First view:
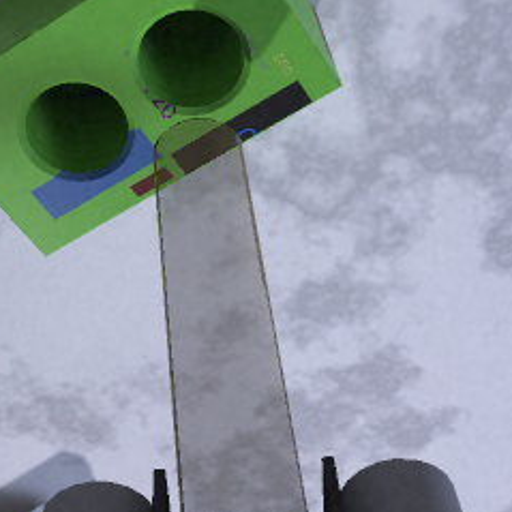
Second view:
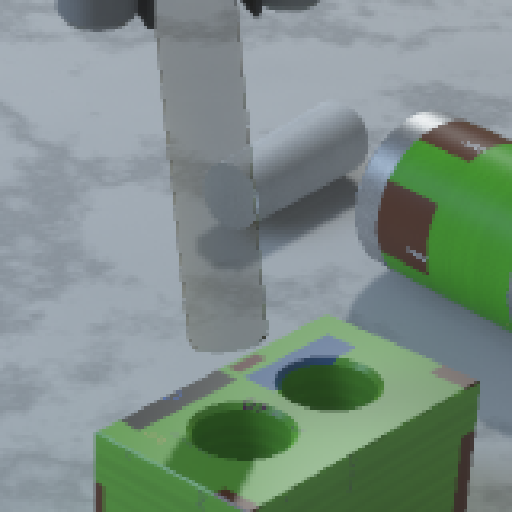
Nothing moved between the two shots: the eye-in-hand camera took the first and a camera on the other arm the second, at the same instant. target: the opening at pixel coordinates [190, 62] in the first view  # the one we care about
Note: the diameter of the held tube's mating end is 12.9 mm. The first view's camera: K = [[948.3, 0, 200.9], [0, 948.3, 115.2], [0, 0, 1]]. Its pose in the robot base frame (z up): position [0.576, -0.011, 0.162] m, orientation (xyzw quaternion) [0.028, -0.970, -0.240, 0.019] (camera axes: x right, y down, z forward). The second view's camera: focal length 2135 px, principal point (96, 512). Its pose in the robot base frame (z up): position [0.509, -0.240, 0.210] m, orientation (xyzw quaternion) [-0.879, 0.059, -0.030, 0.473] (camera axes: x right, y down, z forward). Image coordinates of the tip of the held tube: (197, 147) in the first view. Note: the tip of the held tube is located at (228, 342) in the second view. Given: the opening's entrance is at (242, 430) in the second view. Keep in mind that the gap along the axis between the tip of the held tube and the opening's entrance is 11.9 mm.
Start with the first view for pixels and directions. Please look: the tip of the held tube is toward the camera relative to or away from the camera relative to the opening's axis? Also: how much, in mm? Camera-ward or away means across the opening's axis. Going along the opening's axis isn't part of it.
8.1 mm away
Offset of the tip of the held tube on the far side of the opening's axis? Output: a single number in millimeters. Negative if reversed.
8.1
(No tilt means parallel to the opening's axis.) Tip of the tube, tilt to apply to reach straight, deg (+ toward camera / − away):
-14°
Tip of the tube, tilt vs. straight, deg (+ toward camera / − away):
14°
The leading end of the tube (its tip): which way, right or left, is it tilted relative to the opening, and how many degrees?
Left, 4°
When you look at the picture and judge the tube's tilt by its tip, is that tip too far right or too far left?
The tip is too far left.
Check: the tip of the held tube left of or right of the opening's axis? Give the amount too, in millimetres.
0.4 mm right
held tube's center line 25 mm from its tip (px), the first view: (214, 286)
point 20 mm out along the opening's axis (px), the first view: (193, 125)
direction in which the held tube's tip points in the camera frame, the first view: [-0.09, -0.66, 0.74]
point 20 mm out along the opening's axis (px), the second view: (246, 320)
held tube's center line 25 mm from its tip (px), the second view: (213, 189)
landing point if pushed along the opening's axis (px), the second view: (225, 405)
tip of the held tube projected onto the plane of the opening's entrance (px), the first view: (195, 109)
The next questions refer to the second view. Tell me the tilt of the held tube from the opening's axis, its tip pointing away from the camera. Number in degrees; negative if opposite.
-12
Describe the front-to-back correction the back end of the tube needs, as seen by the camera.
Leaning toward the camera
